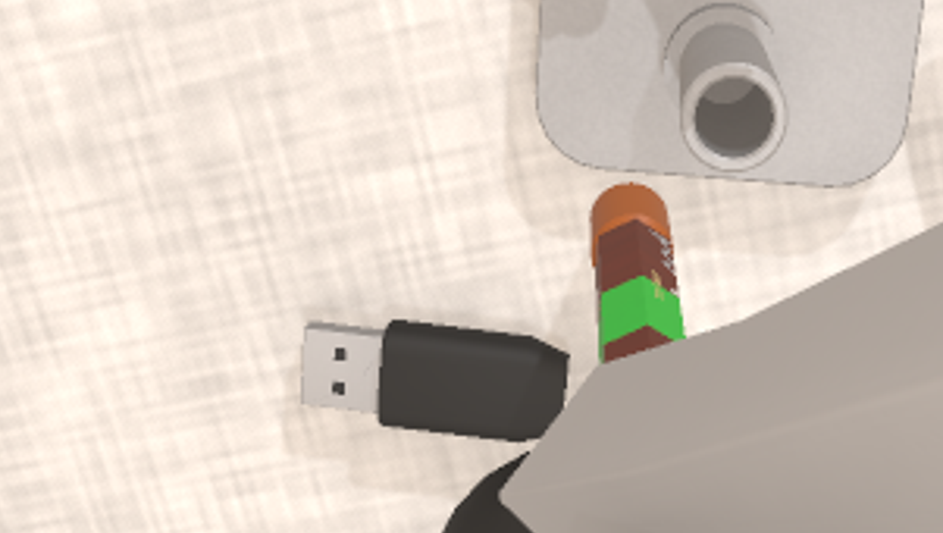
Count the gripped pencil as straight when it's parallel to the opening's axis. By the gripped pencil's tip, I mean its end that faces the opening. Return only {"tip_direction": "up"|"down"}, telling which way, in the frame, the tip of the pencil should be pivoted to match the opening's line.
{"tip_direction": "down"}

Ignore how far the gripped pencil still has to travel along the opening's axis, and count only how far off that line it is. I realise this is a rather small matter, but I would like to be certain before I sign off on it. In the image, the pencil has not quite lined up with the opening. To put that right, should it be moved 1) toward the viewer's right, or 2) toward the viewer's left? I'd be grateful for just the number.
1

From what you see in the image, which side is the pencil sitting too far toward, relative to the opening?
The left

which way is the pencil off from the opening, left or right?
left

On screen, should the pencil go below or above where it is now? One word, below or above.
above

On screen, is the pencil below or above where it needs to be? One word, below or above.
below

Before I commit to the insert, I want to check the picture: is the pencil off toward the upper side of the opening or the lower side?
It's off toward the lower side in the picture.

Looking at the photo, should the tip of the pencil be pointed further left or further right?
It should be pointed further right.

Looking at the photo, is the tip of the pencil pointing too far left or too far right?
It's pointing too far left.

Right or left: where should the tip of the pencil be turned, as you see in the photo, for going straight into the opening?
right
